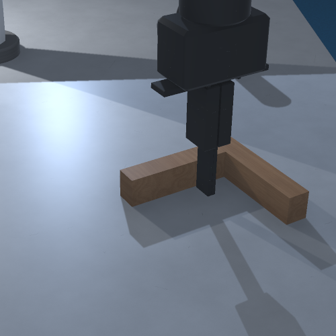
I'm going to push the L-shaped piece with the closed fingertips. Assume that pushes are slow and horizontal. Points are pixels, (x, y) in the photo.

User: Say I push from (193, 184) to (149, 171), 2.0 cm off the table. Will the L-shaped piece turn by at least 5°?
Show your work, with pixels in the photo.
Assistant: In the photo, it goes mostly left.
The center of mass is at (217, 176).
The push's line passes below the center of mass.
Pushing left, below the center of mass, turns it clockwise.
Answer: Yes.
